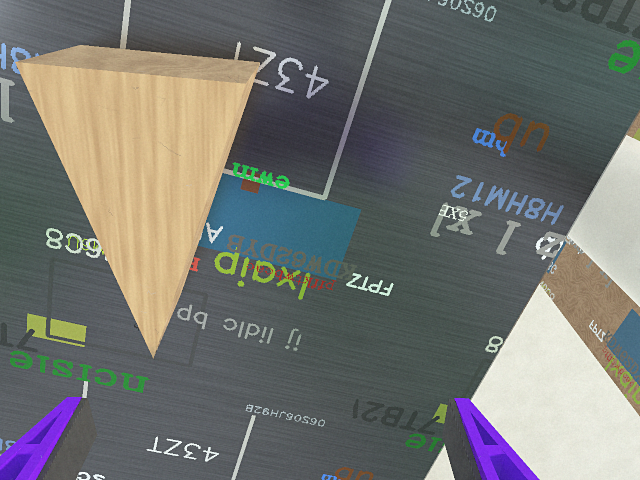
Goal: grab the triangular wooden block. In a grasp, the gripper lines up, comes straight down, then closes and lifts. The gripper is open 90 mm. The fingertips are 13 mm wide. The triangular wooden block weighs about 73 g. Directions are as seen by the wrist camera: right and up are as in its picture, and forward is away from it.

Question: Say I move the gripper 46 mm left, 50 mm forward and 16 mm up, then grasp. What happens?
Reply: It's held firmly, and lifts cleanly.

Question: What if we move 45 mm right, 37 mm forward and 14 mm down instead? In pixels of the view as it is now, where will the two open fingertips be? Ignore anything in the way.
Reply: (282, 419) and (553, 420)

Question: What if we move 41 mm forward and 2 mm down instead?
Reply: (149, 378) and (414, 379)

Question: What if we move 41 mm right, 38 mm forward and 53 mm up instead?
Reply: (270, 214) and (539, 216)

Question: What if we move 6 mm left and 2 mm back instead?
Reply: (64, 418) and (421, 419)
